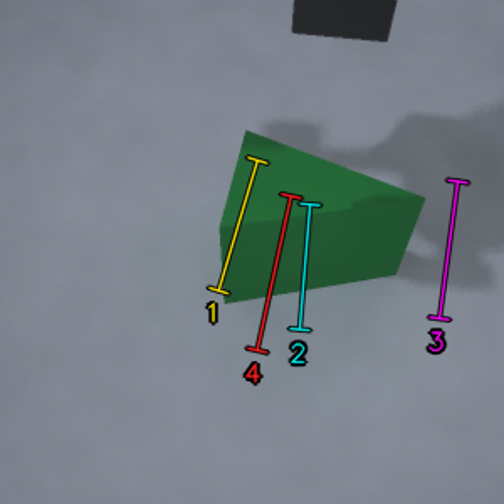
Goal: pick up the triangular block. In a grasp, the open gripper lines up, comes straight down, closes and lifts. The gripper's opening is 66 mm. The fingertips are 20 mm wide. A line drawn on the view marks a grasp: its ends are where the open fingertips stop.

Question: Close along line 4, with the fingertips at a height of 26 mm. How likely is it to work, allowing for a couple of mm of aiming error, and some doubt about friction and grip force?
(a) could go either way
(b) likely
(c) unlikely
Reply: c
